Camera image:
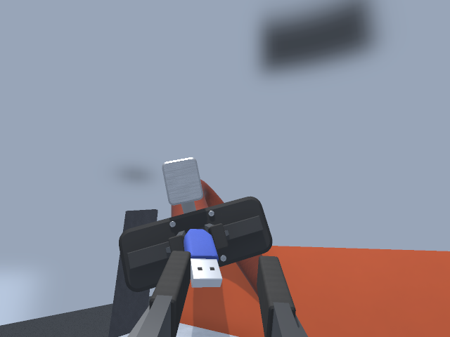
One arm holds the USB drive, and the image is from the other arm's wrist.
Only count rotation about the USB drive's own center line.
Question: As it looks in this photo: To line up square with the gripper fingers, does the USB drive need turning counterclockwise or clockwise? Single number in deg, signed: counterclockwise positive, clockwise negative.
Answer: 21
